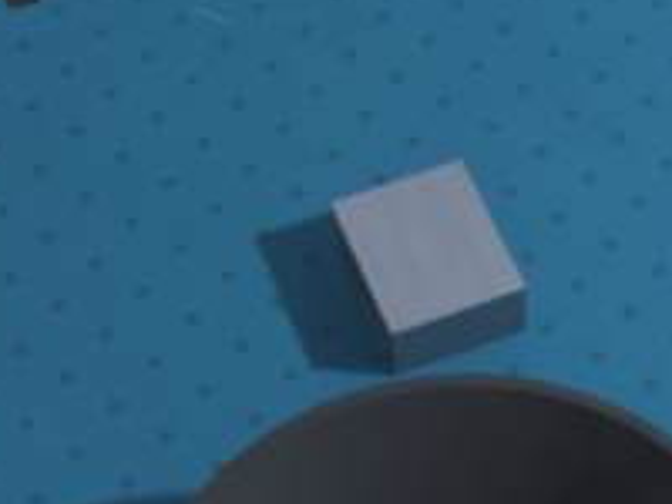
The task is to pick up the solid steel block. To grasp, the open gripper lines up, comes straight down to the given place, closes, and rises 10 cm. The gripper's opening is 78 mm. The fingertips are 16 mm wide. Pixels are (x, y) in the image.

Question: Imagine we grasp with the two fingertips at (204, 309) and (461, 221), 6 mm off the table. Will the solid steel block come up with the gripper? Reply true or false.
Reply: false
